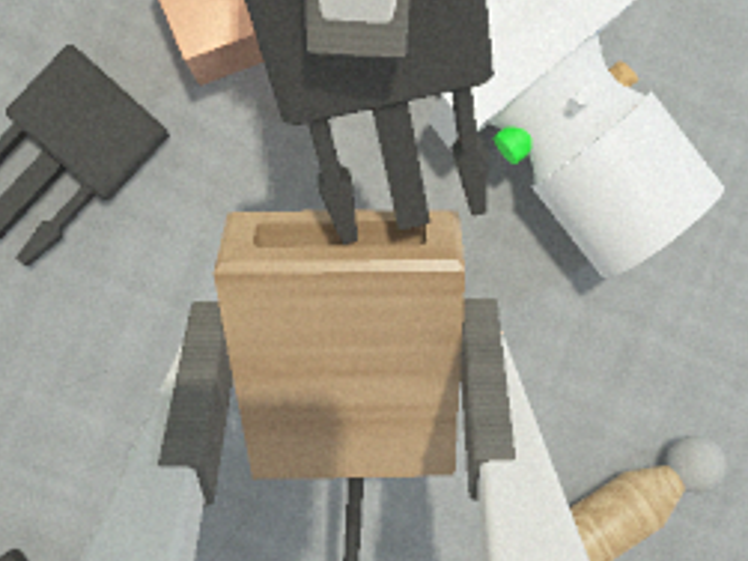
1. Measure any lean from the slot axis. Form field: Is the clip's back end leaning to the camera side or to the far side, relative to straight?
The back end leans 6° to the camera side.
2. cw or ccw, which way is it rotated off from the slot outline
ccw
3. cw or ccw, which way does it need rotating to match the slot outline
cw
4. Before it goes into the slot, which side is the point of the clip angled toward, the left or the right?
It's angled toward the right.
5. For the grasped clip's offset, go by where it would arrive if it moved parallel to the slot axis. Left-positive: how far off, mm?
-11.7 mm
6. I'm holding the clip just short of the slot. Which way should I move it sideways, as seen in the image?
Left.
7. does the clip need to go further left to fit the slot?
yes
